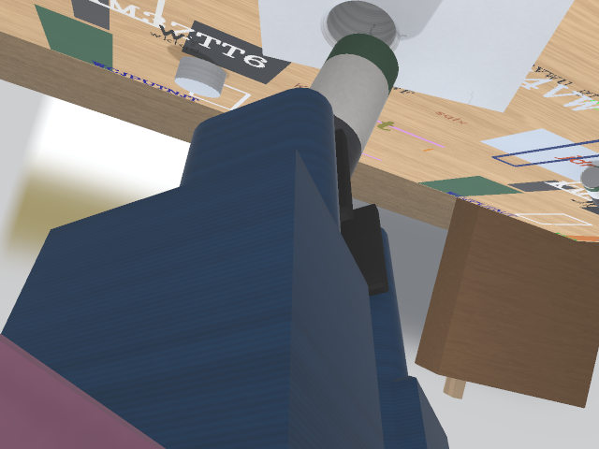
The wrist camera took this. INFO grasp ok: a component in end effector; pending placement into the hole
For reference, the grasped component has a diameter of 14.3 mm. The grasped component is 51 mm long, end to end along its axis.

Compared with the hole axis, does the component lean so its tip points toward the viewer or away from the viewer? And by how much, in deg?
Away, 12°
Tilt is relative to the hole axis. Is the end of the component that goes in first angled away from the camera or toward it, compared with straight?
away
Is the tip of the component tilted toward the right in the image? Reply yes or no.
yes
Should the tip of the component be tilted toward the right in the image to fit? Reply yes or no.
no
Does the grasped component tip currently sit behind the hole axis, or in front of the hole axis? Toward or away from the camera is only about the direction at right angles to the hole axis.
In front
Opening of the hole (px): (359, 32)
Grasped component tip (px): (364, 63)
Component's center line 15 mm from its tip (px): (340, 110)
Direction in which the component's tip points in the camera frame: [0.38, -0.75, 0.54]
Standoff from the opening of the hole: 8.9 mm
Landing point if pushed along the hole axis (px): (374, 30)
